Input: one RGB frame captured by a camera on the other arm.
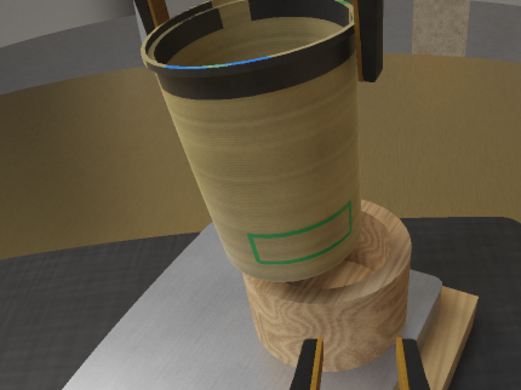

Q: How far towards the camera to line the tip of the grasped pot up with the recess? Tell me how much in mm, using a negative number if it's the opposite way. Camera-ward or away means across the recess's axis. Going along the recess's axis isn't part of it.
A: -13.4

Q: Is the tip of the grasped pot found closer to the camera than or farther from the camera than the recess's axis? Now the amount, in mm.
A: closer, 13.4 mm

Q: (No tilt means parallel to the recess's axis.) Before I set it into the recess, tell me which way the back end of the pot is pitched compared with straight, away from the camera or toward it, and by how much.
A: Toward the camera by 5.8°

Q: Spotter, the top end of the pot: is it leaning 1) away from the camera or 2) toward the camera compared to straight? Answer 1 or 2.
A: 2

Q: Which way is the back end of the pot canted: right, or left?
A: It's canted left.

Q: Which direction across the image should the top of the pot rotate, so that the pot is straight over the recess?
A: Right

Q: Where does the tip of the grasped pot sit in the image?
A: (291, 229)

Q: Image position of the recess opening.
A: (324, 243)

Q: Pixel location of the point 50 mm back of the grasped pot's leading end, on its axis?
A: (262, 84)

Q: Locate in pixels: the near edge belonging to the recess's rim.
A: (330, 288)

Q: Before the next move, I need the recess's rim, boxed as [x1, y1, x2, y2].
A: [259, 205, 391, 288]

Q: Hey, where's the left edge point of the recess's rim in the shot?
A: (258, 250)

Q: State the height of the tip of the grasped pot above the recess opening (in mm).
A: 17.1 mm

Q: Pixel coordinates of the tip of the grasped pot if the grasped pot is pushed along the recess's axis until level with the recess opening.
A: (297, 271)
